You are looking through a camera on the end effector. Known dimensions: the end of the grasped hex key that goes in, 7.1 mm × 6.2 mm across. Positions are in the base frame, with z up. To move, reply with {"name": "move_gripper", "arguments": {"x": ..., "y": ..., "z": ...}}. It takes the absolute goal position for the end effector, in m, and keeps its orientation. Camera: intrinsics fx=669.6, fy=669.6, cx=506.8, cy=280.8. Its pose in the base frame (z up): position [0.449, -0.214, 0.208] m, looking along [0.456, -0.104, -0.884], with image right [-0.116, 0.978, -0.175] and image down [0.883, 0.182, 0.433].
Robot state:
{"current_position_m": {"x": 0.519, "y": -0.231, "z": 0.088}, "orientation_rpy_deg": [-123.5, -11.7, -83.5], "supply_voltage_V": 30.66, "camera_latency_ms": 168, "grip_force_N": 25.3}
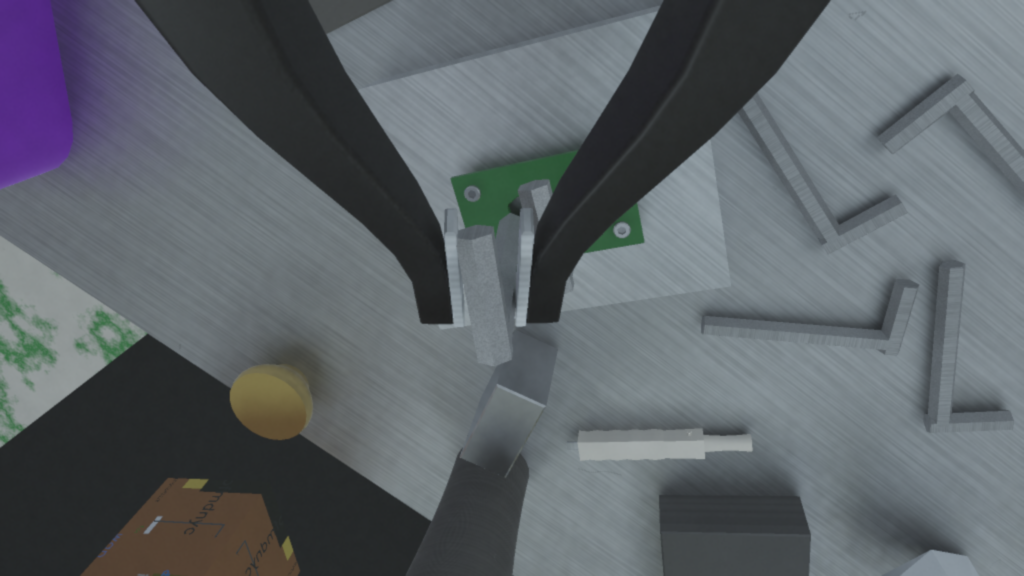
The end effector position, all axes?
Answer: {"x": 0.519, "y": -0.231, "z": 0.088}

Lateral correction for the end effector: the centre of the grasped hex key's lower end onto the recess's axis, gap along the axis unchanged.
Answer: {"name": "move_gripper", "arguments": {"x": 0.523, "y": -0.232, "z": 0.088}}

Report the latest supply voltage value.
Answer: 30.66 V
